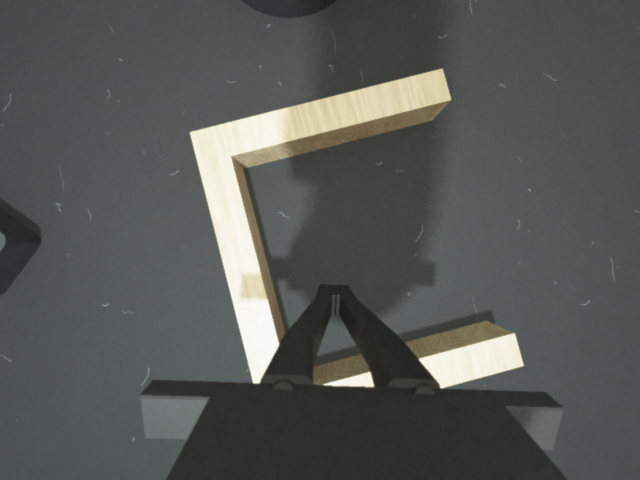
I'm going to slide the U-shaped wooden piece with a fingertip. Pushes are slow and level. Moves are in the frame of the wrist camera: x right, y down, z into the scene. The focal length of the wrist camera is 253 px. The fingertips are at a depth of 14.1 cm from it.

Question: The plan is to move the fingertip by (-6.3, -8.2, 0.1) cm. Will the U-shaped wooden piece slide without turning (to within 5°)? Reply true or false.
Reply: true

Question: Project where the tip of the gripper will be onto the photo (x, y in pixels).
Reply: (221, 147)
